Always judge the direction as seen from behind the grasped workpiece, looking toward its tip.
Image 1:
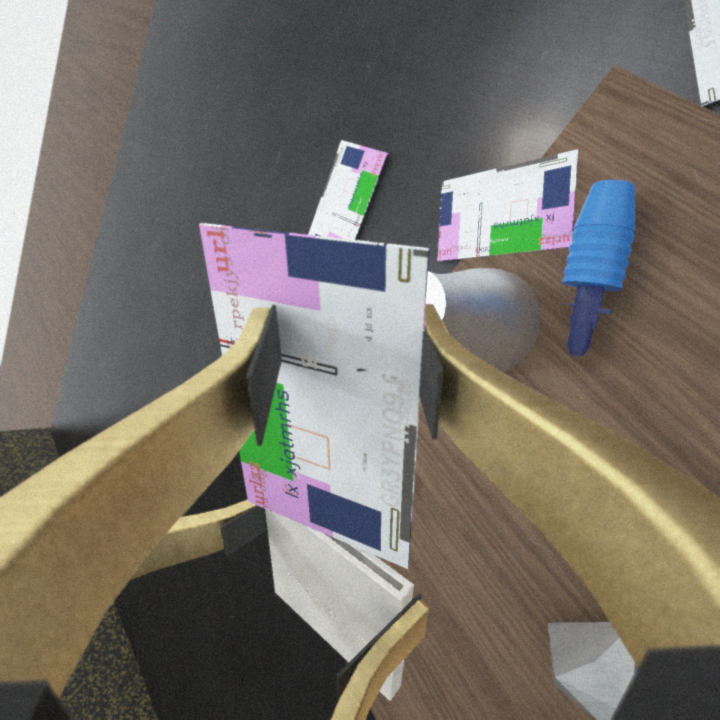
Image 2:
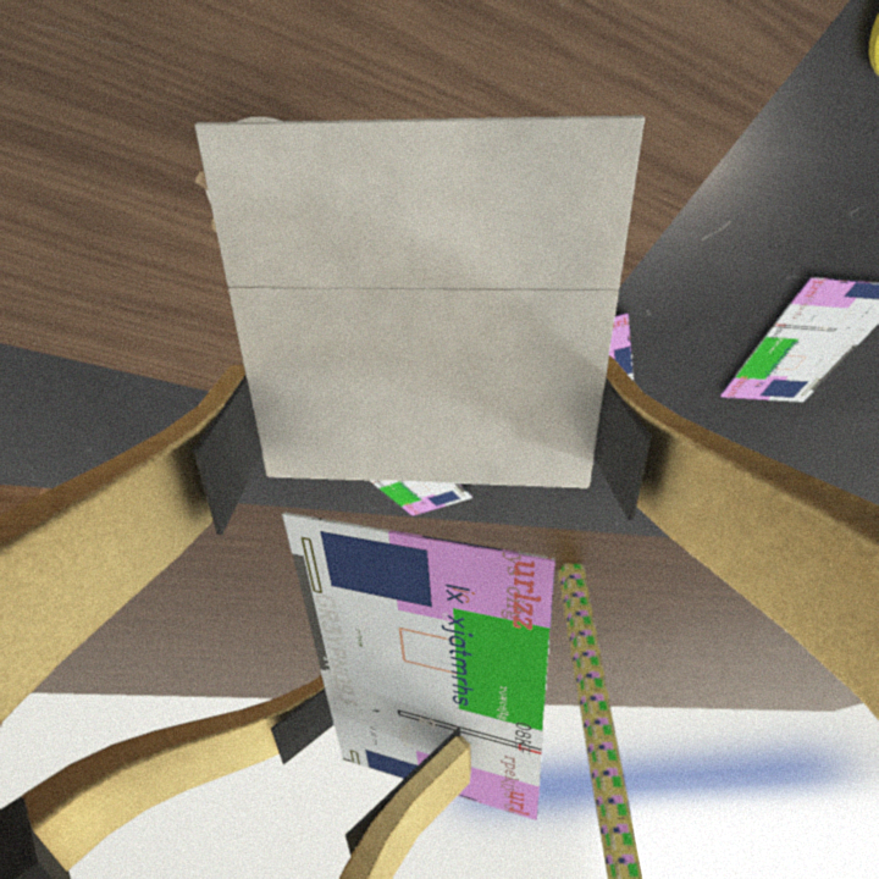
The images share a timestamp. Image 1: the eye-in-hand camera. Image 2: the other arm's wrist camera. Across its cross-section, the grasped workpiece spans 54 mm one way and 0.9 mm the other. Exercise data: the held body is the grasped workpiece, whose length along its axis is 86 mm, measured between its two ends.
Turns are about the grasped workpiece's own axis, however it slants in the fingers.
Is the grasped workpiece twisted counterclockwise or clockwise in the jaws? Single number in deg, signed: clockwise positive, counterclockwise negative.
+29
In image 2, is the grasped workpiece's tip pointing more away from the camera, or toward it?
toward
